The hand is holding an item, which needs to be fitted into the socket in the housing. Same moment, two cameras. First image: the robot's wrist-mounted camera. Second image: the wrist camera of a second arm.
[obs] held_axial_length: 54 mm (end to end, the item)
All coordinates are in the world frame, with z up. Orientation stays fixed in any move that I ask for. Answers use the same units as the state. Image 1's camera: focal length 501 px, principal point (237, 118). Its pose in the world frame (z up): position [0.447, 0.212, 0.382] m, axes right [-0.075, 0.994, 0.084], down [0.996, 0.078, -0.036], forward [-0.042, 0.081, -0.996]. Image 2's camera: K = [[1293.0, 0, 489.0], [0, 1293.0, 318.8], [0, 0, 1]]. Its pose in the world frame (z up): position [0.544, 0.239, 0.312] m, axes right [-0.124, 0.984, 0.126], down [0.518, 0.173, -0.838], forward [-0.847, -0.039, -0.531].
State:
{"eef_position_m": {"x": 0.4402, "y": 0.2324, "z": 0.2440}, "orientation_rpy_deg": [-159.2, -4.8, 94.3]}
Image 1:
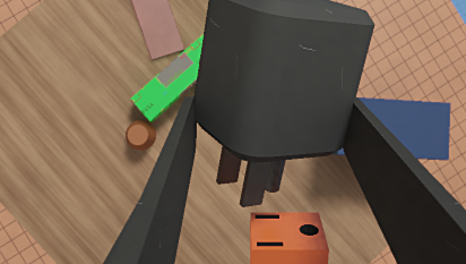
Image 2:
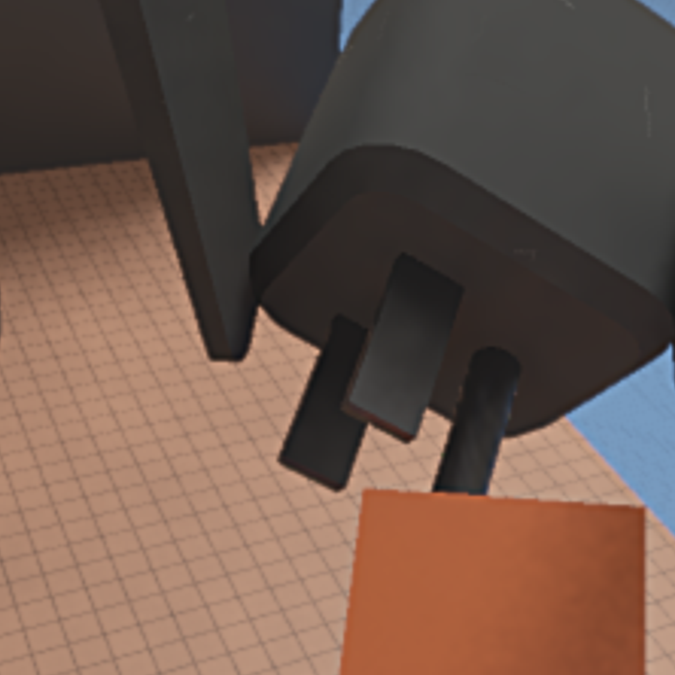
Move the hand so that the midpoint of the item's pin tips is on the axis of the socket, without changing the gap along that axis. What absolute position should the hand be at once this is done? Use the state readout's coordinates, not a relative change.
{"x": 0.4422, "y": 0.2412, "z": 0.2506}

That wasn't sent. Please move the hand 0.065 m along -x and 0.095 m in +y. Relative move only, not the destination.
{"x": -0.0650, "y": 0.0950, "z": 0.0000}
